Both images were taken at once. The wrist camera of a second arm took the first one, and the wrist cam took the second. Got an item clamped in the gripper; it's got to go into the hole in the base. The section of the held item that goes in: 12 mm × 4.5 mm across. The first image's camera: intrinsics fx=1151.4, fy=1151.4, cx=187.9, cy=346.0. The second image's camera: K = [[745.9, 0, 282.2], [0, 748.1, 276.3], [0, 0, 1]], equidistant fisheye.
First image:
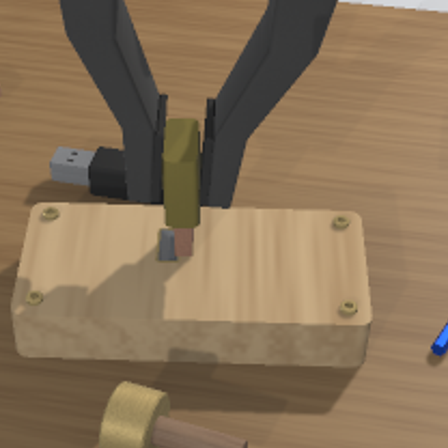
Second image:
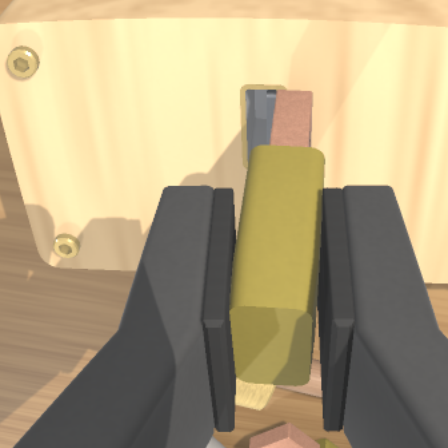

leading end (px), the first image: (184, 239)
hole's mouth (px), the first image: (168, 245)
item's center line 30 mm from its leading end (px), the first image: (181, 152)
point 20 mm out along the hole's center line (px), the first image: (168, 182)
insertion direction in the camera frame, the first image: [-0.01, 0.71, 0.71]
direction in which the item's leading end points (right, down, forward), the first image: [0.02, 0.61, 0.80]
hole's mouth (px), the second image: (264, 129)
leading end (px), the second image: (294, 125)
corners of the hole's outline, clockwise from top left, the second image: (245, 88), (282, 89), (282, 166), (247, 165)
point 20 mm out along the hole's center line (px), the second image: (251, 228)
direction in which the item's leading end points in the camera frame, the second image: [0.08, -0.80, 0.60]
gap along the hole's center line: 1.0 mm
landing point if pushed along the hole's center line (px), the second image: (294, 120)
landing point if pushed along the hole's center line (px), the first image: (184, 242)
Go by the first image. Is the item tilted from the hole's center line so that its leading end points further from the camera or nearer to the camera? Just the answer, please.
further
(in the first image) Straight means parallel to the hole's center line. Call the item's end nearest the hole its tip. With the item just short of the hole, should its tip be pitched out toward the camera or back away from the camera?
Out toward the camera
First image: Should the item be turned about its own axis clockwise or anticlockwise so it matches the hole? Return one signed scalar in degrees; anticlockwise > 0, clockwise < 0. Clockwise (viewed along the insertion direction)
0
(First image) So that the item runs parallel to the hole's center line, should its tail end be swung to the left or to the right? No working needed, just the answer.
right
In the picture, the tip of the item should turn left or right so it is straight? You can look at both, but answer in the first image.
left
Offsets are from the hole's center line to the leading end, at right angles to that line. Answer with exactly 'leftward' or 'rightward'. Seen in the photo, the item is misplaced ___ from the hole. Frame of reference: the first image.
rightward
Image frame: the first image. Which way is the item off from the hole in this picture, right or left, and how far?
Right, 4.1 mm
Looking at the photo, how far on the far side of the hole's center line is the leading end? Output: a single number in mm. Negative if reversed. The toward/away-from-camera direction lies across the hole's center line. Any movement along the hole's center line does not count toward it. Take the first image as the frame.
+1.3
